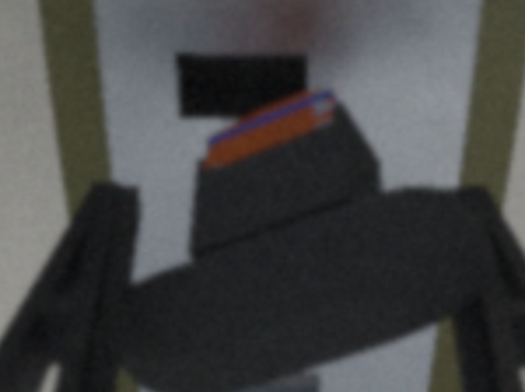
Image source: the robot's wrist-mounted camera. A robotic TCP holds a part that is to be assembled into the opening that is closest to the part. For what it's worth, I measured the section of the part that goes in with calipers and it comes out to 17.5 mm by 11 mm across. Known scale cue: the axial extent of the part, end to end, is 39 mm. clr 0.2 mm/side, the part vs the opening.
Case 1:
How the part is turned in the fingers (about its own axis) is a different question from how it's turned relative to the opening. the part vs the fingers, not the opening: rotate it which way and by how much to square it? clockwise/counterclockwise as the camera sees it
clockwise, 28.2°

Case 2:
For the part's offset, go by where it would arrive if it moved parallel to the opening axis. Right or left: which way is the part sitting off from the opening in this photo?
right

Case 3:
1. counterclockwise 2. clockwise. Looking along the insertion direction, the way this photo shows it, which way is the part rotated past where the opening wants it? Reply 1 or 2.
1
